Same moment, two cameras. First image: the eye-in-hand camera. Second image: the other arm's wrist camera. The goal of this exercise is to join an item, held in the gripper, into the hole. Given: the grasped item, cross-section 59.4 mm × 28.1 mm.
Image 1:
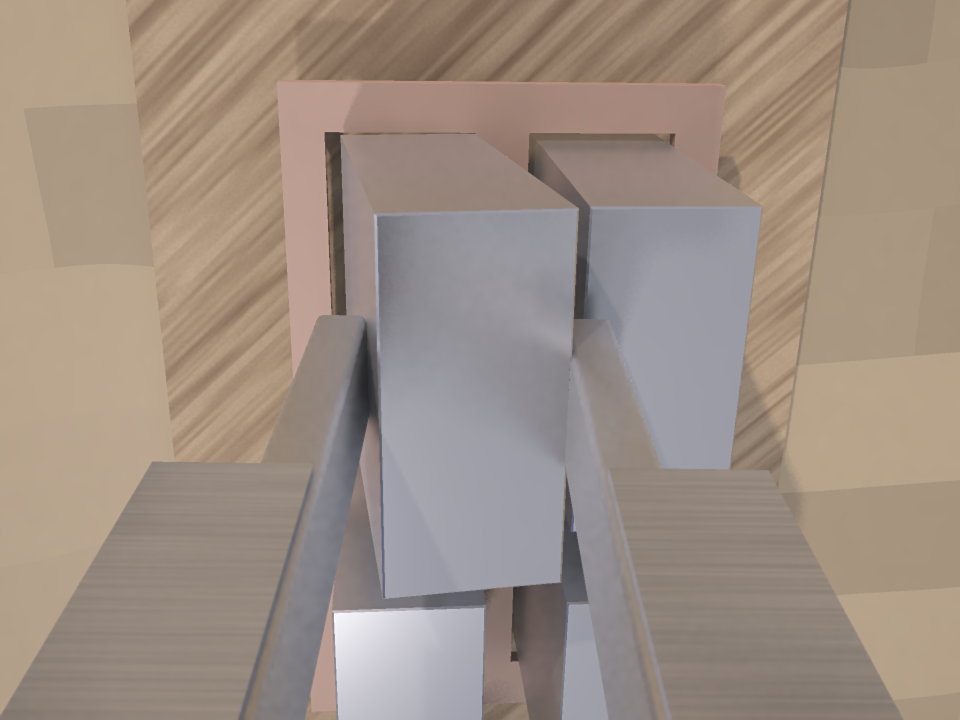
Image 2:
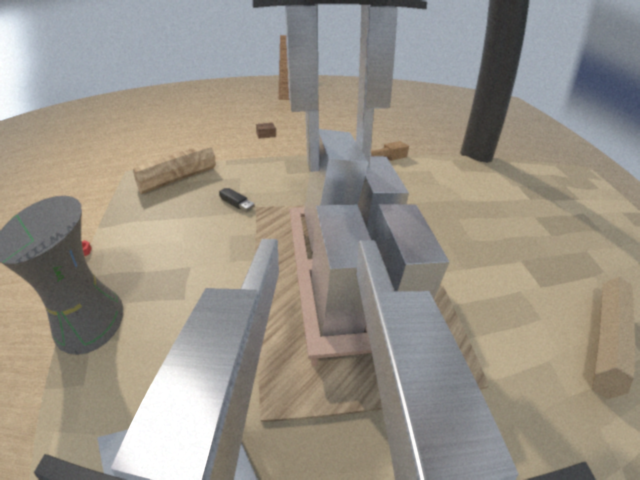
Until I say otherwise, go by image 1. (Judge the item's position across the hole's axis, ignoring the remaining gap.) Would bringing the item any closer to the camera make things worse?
Yes
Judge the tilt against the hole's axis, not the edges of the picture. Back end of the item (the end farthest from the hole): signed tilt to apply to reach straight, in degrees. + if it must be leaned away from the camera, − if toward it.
1.7°
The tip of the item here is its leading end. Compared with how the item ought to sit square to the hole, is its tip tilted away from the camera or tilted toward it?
Away from the camera
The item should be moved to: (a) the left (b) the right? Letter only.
a
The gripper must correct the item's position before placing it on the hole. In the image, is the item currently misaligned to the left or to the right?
To the right
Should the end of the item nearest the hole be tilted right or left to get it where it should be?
right
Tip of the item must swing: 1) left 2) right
2
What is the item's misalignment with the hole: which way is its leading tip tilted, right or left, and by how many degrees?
Left, 5.7 degrees
